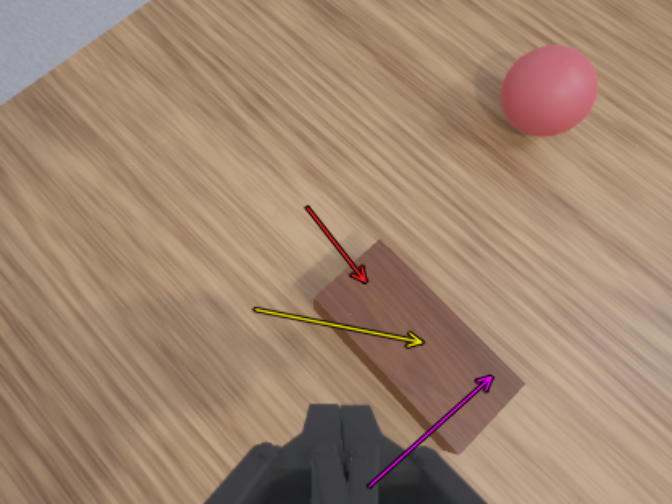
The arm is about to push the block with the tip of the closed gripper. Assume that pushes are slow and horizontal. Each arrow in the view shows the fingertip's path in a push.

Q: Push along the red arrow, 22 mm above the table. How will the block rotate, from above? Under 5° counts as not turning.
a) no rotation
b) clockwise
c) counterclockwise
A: a

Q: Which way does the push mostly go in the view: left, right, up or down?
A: down

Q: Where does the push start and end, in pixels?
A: From (307, 207) to (364, 281)
